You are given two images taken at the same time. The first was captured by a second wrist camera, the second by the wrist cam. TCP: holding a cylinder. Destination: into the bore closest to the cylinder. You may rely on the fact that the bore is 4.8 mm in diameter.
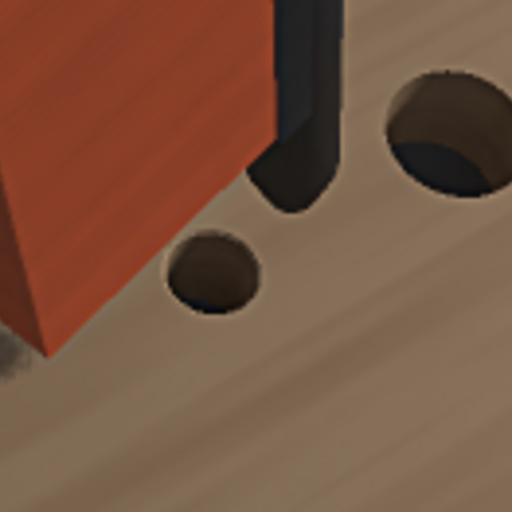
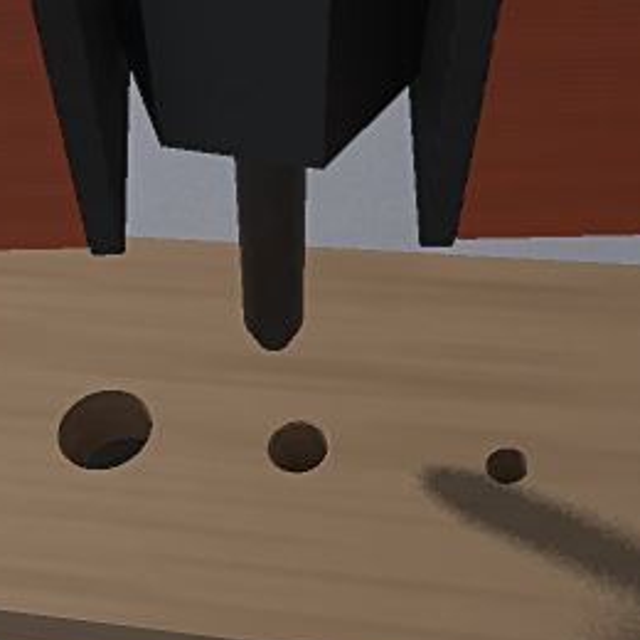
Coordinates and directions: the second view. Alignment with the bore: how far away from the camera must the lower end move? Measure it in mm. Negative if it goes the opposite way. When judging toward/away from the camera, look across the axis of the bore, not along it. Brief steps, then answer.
The second view: lower end at (274, 336), bore at (298, 446)
The first view: lower end at (292, 189), bore at (211, 272)
Let g be the gap along the axis, d the offset away from the second view's camera, and s the offset to the right in the second view
s ≈ -0.1 mm
In the second view it looks 8.5 mm out along the axis: 0.58 g + 0.82 d = 8.5
In the first view it looks 4.8 mm out along the axis: 0.51 g - 0.28 d - 0.81 s = 4.8
Solving: g = 10.8 mm, d = 2.8 mm
Answer: -2.8
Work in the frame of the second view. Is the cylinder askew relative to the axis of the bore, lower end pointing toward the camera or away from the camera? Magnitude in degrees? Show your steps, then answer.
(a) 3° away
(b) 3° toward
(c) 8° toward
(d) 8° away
If it were straight, the cylinder would be seen about 40° from end-on
It's seen about 32° from end-on
Its tail end leans 40 - 32 = 8° toward the camera, so its lower end points away from the camera
Answer: d
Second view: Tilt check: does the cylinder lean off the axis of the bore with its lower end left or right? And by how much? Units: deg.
Left, 6°
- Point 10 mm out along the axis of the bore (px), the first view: (240, 169)
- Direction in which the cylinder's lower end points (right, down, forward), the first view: [0.02, 0.36, 0.93]
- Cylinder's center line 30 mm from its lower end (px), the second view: (267, 37)
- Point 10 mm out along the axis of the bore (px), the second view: (282, 370)
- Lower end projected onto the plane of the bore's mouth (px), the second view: (292, 420)
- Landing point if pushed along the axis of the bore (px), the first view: (255, 298)
